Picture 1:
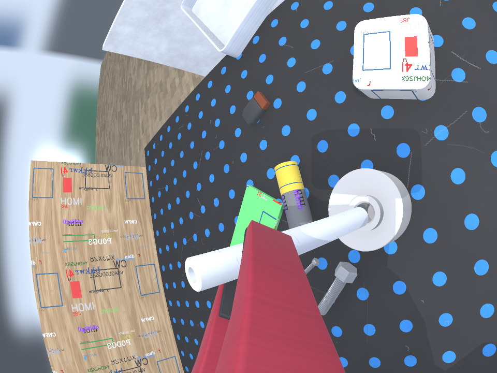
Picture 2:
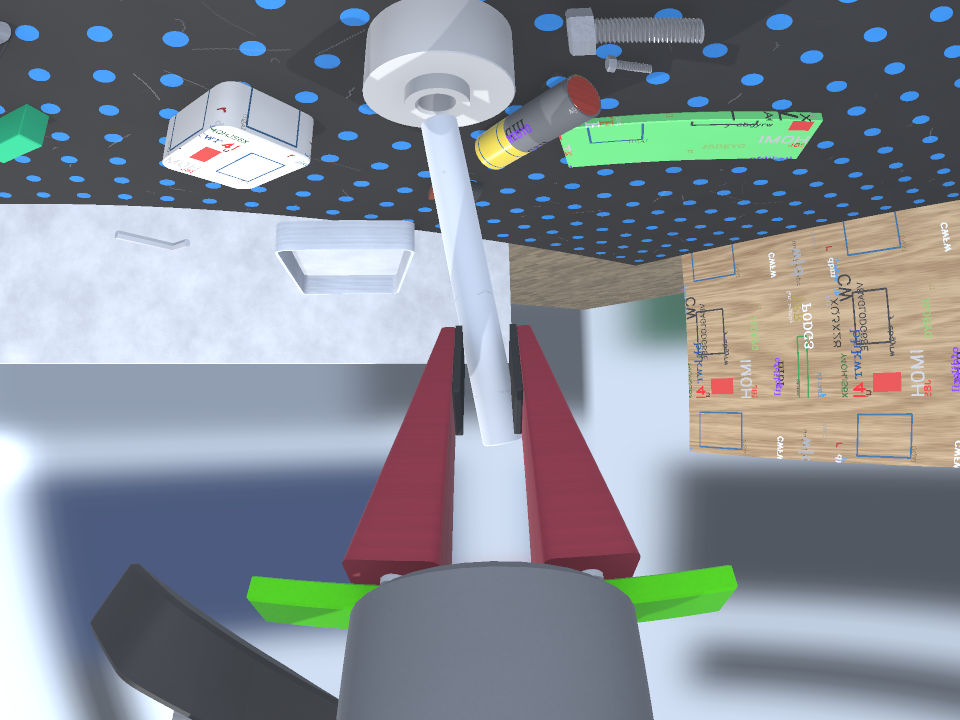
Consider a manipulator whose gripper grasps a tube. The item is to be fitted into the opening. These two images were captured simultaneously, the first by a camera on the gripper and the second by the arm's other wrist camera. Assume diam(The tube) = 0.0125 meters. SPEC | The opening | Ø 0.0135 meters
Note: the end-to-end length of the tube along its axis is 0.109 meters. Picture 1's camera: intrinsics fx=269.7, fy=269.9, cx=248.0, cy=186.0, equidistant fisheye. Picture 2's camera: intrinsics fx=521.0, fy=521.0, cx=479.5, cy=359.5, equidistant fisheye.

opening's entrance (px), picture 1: x=363, y=213
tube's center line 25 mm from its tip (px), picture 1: x=336, y=226
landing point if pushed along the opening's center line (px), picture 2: x=439, y=102
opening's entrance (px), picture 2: x=437, y=104
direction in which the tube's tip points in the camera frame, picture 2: [-0.19, -0.98, 0.04]
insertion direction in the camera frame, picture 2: [-0.02, -1.00, 0.04]
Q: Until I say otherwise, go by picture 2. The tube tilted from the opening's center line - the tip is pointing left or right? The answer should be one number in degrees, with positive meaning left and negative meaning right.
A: 10
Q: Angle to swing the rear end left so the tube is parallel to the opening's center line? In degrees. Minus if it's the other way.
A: 10
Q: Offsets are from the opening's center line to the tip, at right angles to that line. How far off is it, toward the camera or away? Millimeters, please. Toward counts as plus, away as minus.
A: +2 mm
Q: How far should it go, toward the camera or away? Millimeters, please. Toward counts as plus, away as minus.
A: -2 mm
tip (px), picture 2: x=439, y=123
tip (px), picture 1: x=359, y=217
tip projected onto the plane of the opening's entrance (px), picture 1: x=364, y=216
